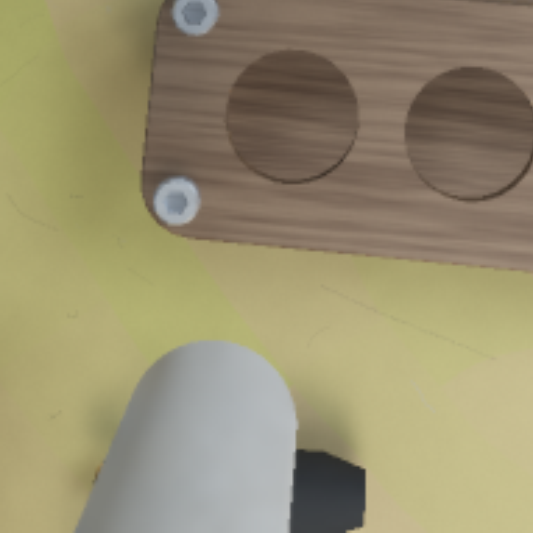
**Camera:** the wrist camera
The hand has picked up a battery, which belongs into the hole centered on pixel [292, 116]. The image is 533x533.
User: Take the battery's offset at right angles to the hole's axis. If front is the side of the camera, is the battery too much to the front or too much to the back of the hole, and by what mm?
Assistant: Too much to the back, 27 mm.

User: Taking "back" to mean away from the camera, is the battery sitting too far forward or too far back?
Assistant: too far back

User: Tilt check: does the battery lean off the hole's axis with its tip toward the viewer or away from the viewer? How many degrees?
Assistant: 0 deg

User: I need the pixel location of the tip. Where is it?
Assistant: [211, 424]

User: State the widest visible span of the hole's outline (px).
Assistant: 135

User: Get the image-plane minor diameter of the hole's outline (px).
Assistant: 133

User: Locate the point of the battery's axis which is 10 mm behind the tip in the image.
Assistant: [199, 476]

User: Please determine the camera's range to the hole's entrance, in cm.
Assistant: 14.8 cm

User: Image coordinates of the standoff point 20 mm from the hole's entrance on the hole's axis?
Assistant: [284, 151]

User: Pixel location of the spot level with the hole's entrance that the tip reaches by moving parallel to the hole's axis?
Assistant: [240, 306]

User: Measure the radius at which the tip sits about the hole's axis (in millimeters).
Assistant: 27
